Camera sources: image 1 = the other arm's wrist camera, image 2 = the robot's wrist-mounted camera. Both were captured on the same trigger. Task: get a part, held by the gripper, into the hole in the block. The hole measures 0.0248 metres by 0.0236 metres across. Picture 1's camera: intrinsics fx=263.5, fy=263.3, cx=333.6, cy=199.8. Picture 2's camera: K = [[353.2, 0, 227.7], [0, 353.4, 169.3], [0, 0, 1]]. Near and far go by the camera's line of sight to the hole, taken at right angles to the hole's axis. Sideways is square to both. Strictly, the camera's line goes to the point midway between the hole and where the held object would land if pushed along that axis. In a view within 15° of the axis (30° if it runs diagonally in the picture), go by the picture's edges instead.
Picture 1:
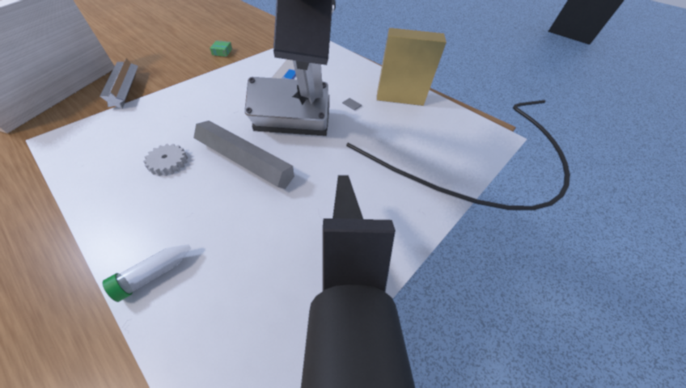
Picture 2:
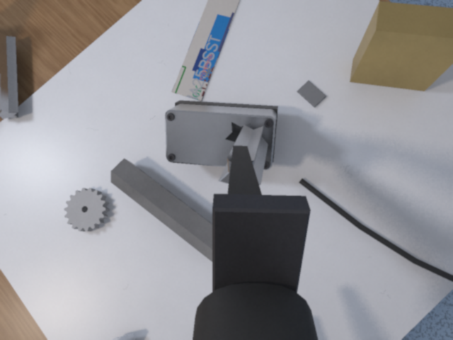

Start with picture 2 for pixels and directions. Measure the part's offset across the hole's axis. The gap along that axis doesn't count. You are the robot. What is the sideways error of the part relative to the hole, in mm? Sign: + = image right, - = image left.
+10 mm
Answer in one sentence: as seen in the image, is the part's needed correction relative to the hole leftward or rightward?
Its needed correction is leftward.
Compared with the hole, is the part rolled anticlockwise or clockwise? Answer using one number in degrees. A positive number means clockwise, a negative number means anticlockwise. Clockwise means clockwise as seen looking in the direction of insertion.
0
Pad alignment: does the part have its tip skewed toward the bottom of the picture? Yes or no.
yes
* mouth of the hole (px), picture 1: [303, 94]
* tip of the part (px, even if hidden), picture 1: [312, 93]
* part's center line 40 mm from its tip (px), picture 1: [309, 72]
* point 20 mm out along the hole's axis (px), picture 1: [301, 84]
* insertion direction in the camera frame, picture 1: [-0.01, 0.09, 1.00]
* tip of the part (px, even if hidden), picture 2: [253, 138]
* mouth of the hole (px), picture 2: [240, 135]
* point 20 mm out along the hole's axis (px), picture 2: [237, 142]
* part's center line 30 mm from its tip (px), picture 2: [249, 148]
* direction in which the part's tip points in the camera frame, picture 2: [0.15, -0.33, 0.93]
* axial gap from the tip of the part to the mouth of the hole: 0.004 m
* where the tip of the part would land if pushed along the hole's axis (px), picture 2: [253, 136]
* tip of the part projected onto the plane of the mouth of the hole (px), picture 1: [312, 95]
